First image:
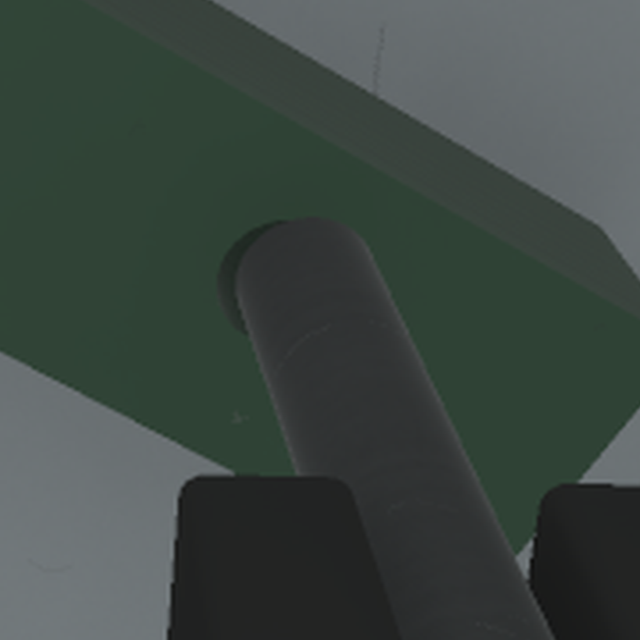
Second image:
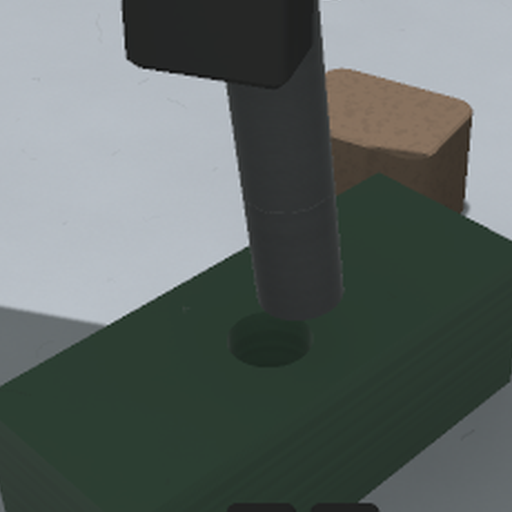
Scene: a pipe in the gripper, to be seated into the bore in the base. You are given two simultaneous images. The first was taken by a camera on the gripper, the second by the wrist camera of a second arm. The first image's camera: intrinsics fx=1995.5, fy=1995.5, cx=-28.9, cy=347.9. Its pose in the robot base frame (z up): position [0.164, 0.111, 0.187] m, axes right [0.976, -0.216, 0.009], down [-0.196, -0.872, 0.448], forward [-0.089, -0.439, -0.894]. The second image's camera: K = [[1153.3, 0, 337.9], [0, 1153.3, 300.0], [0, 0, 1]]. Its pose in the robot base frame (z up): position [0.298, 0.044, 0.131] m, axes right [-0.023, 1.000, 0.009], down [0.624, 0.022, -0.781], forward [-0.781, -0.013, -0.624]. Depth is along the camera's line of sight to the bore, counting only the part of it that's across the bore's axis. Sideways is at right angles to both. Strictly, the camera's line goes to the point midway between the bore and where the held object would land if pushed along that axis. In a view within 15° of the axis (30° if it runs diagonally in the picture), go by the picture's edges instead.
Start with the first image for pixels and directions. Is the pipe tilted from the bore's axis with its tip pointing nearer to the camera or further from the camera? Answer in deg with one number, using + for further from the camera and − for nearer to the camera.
-5
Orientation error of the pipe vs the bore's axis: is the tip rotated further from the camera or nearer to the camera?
Nearer
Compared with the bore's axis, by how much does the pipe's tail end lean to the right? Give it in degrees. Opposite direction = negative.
1
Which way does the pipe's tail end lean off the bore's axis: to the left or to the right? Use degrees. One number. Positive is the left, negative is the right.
-1
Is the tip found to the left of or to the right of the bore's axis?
Right
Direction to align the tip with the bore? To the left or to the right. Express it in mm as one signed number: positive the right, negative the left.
-2
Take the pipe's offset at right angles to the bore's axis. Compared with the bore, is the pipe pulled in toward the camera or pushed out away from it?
Pulled in
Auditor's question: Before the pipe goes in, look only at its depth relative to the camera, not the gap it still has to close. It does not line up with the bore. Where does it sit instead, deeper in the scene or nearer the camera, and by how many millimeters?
Nearer the camera, 4 mm
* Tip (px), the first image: [304, 279]
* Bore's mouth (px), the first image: [284, 282]
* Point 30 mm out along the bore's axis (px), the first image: [344, 451]
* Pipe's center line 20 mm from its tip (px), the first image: [356, 408]
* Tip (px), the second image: [300, 292]
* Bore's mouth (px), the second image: [269, 338]
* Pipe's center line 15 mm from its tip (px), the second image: [289, 199]
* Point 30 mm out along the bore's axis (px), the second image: [263, 152]
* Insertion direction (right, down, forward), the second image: [-0.01, 0.78, 0.62]
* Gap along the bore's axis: 9 mm
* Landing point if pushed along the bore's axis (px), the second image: [301, 344]
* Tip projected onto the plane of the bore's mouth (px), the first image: [288, 235]
